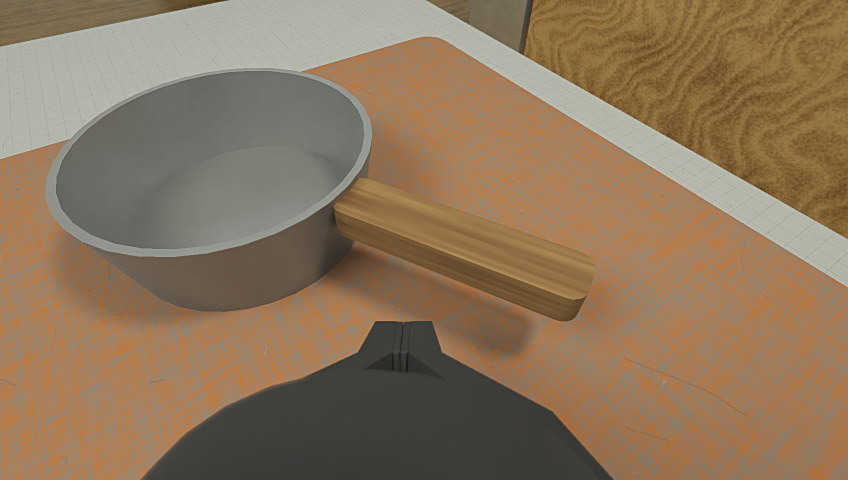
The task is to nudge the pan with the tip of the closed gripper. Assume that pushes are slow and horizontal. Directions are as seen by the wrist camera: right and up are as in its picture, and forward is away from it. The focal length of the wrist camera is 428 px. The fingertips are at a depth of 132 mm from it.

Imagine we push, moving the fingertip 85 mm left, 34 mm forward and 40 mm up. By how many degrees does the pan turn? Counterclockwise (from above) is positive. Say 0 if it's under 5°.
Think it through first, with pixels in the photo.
The push goes from [403, 341] to [189, 218].
In the photo, it goes mostly left.
The center of mass is at [253, 195]. Projected to the push's height, it's at [237, 156].
The push's line passes below the center of mass.
Pushing left, below the center of mass, turns it clockwise.
Answer: -24

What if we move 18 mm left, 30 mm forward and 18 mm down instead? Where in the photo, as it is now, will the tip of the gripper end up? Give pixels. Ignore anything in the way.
[360, 370]

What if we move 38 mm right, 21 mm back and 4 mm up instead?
[547, 344]
